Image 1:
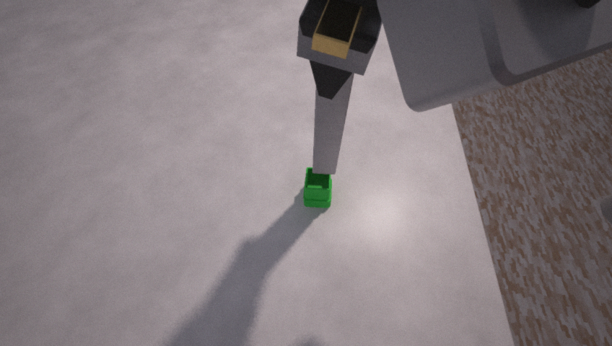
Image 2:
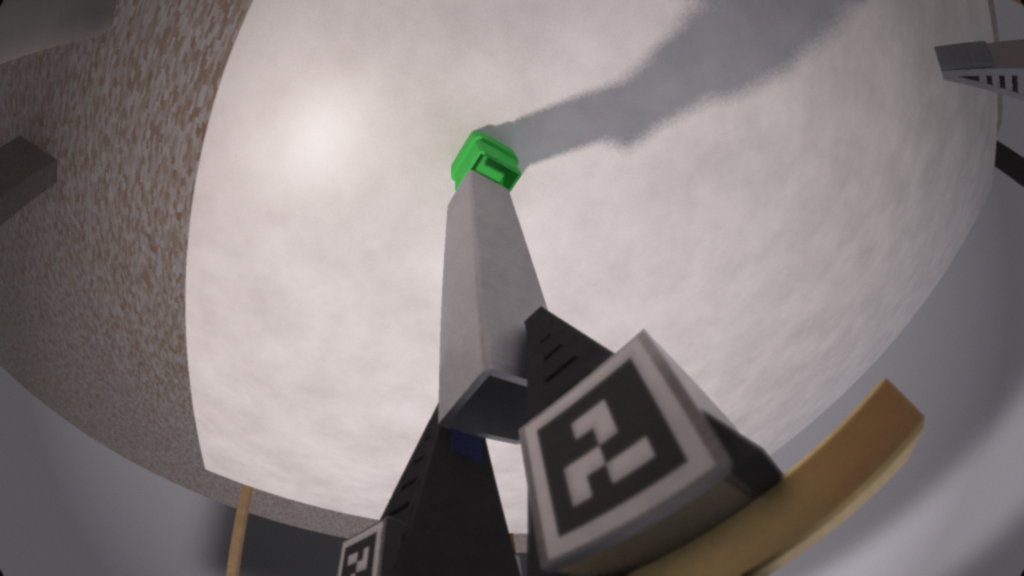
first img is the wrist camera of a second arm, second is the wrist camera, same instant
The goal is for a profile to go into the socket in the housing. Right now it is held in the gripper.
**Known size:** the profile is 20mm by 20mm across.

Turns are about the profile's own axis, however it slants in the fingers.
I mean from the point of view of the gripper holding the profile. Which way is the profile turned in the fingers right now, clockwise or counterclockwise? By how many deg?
13 degrees counterclockwise
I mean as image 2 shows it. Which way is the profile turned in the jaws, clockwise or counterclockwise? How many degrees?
13 degrees counterclockwise
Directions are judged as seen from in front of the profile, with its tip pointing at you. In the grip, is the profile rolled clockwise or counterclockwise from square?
Clockwise
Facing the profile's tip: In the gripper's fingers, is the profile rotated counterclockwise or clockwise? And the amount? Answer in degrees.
13 degrees clockwise
